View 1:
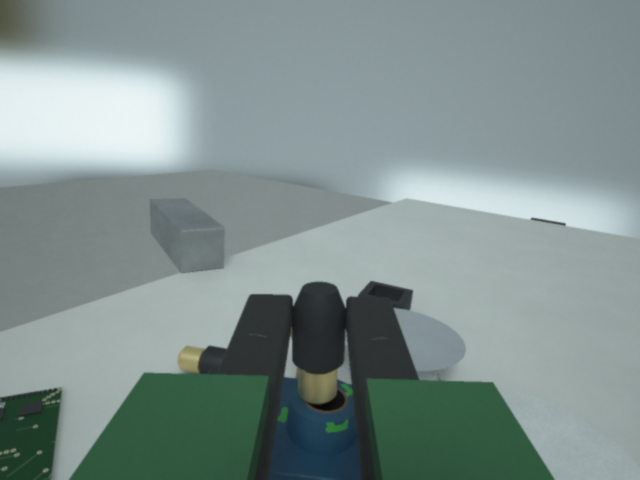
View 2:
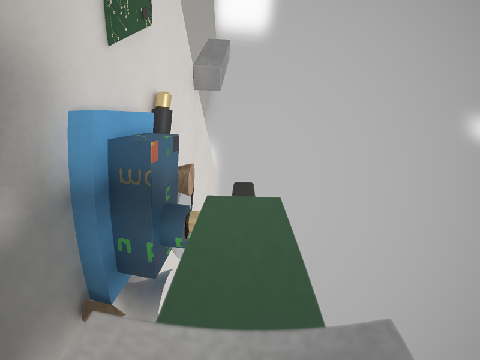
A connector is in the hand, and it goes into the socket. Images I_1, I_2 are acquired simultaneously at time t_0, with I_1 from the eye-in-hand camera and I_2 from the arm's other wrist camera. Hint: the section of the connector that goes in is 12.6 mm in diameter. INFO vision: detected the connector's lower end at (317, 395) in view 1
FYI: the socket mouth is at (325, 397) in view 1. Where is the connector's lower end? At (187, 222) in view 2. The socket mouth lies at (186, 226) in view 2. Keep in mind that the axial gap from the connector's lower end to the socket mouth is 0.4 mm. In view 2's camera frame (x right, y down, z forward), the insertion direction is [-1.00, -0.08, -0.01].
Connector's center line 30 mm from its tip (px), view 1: (319, 311)
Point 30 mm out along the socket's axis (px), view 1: (333, 314)
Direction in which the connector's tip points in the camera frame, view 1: [-0.02, 0.96, 0.28]
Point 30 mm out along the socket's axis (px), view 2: (243, 232)
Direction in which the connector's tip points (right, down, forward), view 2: [-1.00, -0.03, 0.01]
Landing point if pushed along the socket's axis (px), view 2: (186, 222)
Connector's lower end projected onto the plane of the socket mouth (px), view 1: (317, 397)

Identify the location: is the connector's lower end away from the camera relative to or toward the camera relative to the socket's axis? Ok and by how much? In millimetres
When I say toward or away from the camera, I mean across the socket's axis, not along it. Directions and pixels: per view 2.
Toward, 1.1 mm

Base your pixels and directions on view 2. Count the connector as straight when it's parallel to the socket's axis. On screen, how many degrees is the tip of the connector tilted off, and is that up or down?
3°, down

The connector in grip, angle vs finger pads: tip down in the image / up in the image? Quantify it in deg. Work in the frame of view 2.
Unclear from this view: probably between 16° up and 28° down. I'd look again from closer, or from another side.

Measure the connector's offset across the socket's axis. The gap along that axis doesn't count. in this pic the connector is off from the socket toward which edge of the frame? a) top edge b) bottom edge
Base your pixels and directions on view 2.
a

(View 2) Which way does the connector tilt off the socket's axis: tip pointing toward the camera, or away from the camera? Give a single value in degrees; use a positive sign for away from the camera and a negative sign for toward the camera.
2
